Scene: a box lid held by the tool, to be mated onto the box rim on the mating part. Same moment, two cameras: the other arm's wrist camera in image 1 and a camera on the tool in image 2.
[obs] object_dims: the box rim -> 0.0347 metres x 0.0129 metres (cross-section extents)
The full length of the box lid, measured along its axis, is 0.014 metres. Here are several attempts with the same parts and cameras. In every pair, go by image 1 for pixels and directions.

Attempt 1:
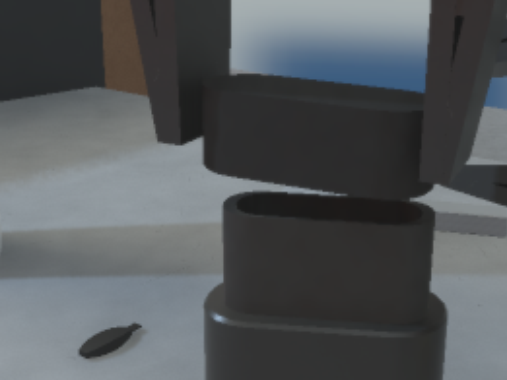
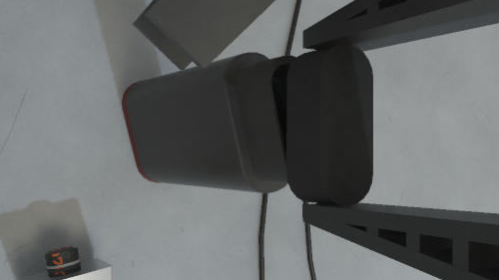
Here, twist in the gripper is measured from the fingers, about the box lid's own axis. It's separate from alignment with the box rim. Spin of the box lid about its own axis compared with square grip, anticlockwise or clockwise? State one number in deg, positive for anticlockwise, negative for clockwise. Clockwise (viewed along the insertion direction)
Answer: 0

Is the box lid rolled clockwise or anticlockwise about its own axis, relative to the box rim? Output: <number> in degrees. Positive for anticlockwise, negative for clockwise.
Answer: -15

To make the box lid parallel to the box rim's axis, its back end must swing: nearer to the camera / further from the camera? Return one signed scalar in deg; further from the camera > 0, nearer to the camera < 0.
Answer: 1

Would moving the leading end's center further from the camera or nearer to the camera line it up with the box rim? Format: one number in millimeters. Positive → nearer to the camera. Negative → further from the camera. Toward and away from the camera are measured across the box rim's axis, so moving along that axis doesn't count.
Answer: 0.2

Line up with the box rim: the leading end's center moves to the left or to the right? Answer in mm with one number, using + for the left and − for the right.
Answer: -2.2

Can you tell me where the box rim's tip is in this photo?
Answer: [329, 207]

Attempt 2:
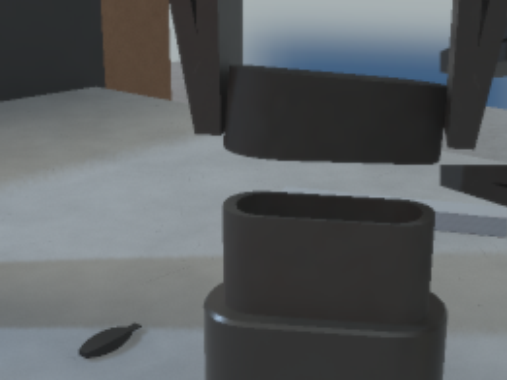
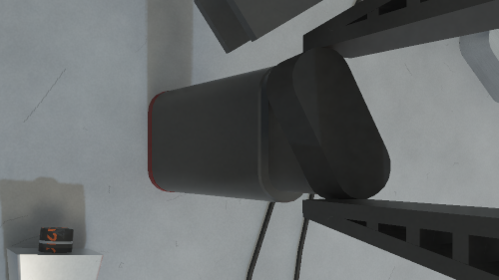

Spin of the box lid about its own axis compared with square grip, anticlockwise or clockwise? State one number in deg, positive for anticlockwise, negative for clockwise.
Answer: 28

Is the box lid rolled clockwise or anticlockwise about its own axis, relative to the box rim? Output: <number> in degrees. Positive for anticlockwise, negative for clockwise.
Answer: 27

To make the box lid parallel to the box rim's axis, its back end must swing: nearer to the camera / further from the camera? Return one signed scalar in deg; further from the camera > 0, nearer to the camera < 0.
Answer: -6

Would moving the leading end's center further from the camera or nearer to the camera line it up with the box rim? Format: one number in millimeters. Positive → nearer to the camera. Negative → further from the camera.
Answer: 8.5

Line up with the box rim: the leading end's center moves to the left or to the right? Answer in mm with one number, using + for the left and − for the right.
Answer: 0.8

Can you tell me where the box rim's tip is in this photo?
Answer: [329, 207]

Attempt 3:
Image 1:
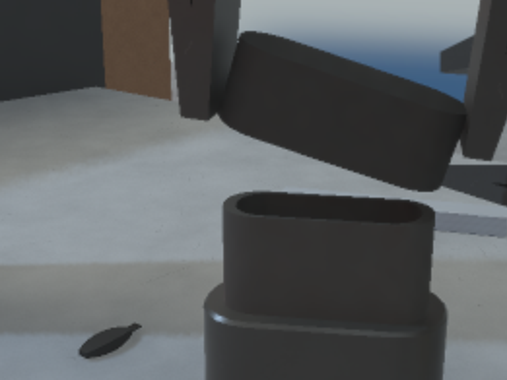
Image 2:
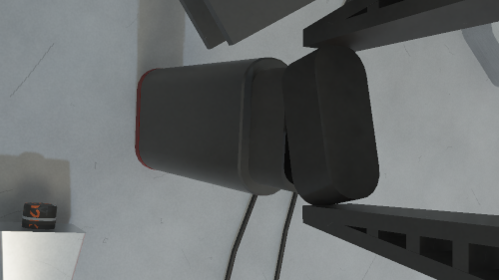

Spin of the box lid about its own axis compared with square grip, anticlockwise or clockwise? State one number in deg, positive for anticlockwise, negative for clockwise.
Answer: 0

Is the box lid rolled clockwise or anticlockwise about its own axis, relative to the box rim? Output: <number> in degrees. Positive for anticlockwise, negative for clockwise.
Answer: 0

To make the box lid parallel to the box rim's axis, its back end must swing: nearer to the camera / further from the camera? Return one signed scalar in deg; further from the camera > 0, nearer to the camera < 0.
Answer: 3

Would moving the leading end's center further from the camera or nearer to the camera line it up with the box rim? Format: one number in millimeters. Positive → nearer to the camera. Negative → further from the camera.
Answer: 3.8

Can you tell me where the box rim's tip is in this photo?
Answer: [329, 207]
